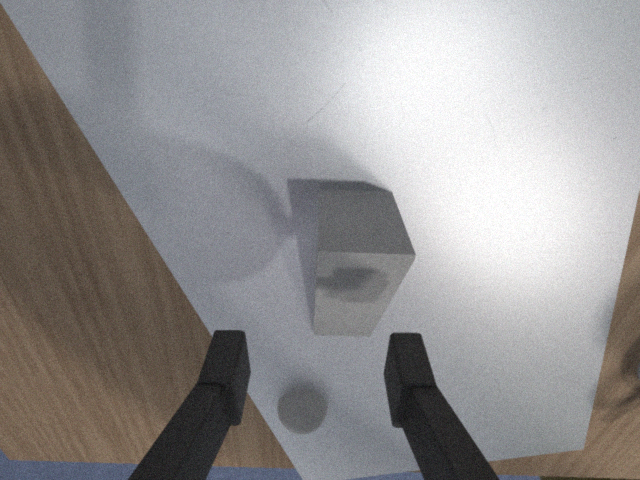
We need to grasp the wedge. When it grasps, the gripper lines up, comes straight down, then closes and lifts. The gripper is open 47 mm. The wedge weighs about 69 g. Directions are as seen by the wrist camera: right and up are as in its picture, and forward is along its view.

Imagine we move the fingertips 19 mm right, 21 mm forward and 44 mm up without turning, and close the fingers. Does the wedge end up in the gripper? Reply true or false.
true

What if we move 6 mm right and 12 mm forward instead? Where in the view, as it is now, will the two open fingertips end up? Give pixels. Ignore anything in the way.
(272, 342) and (397, 344)

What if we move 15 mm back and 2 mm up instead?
(238, 360) and (395, 362)
